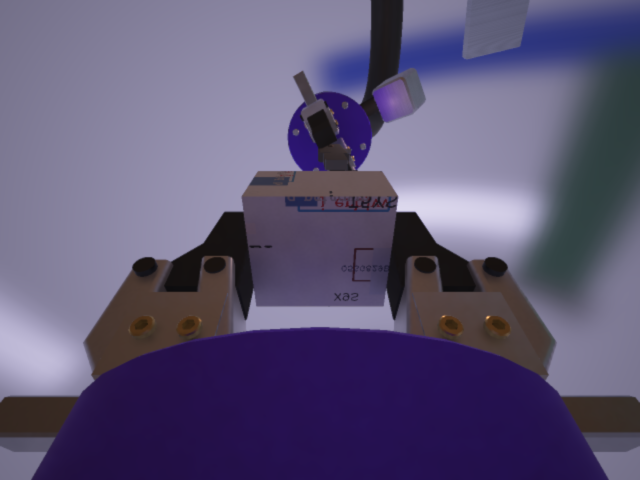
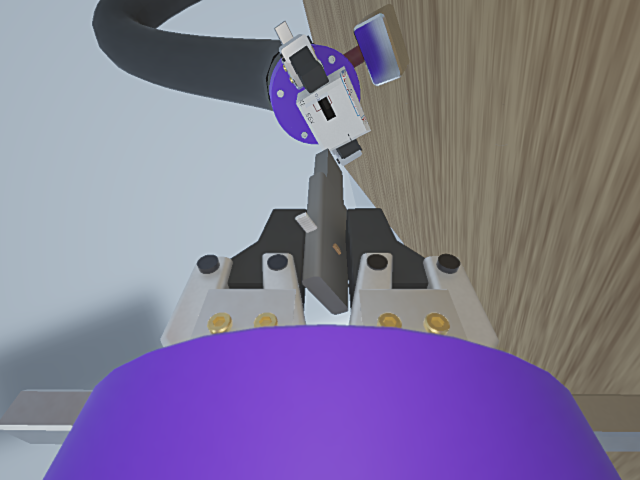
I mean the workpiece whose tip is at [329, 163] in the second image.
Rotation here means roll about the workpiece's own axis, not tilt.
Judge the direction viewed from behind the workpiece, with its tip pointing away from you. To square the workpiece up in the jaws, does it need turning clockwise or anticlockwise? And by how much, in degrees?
29° clockwise

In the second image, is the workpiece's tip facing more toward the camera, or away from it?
away

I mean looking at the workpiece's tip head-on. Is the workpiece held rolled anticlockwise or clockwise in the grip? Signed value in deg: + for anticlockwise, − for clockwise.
-29

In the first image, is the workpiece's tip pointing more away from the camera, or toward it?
toward

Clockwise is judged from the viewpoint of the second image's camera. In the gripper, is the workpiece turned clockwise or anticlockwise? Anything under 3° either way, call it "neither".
anticlockwise
